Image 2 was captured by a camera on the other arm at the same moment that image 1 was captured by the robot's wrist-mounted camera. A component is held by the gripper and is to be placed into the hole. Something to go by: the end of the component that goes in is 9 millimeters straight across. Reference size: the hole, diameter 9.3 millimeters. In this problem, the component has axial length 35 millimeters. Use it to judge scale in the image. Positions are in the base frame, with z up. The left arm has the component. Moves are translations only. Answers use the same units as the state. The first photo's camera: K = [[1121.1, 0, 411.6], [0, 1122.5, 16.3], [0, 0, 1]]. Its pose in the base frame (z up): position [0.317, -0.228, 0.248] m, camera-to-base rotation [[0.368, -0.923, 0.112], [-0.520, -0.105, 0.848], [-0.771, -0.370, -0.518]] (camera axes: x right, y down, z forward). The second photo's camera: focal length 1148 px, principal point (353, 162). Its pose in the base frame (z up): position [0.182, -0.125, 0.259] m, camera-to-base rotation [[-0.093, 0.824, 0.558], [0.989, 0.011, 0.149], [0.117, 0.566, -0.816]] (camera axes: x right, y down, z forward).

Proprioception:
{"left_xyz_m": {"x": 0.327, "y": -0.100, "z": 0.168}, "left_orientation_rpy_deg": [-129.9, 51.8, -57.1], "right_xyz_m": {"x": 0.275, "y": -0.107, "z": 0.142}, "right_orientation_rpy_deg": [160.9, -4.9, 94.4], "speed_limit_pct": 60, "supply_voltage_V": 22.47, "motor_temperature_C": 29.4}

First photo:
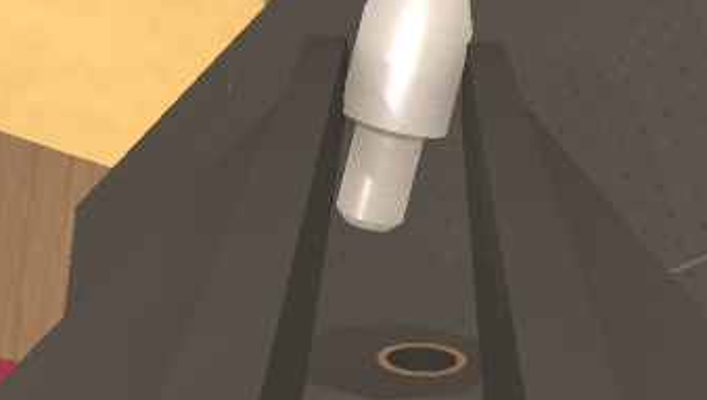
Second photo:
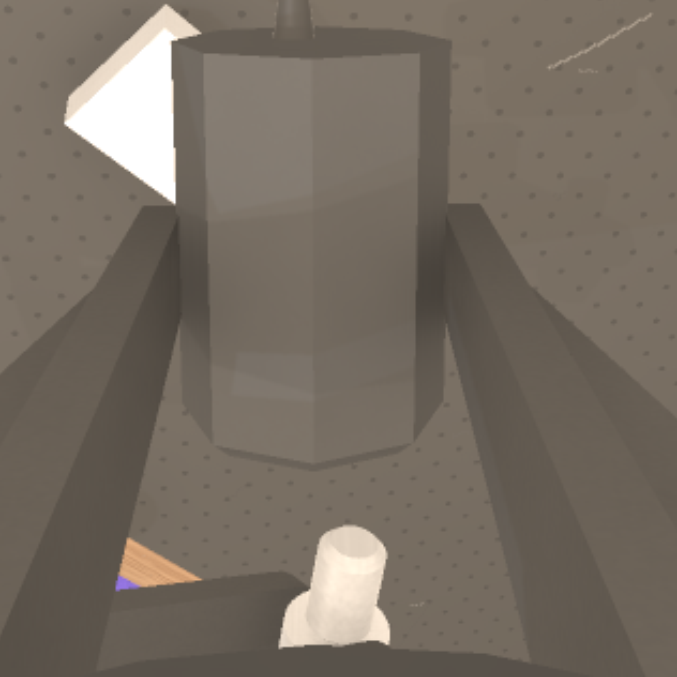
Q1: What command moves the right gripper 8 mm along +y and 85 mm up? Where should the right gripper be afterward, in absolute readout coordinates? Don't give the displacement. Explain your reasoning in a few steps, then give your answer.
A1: Now at {"x": 0.275, "y": -0.107, "z": 0.142}
Move by {"x": 0.000, "y": 0.008, "z": 0.085}
x: 0.275 + 0.000 = 0.275
y: -0.107 + 0.008 = -0.099
z: 0.142 + 0.085 = 0.227
Answer: {"x": 0.275, "y": -0.099, "z": 0.227}
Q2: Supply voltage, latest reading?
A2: 22.47 V
